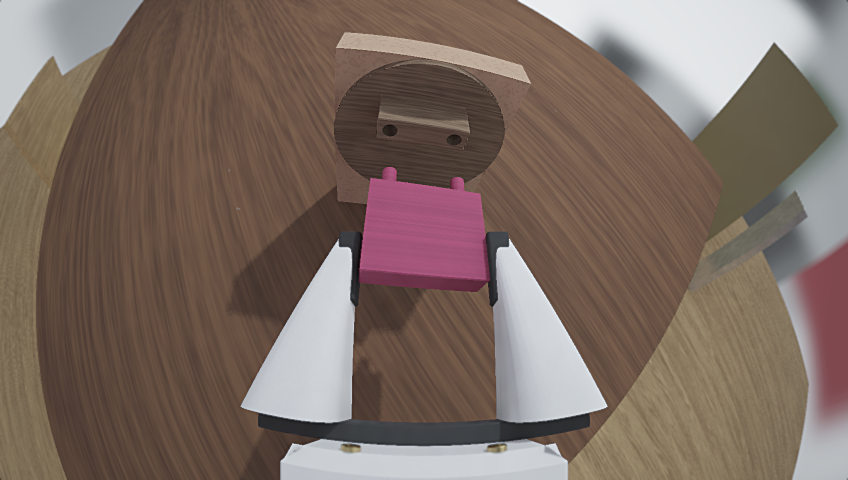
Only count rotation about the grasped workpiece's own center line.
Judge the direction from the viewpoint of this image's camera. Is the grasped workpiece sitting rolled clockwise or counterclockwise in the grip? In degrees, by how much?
13 degrees clockwise

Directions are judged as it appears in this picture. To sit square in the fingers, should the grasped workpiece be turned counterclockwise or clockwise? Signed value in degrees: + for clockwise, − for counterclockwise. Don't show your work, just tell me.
-13

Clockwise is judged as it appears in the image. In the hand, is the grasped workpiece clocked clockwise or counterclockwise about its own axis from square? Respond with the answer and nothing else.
clockwise
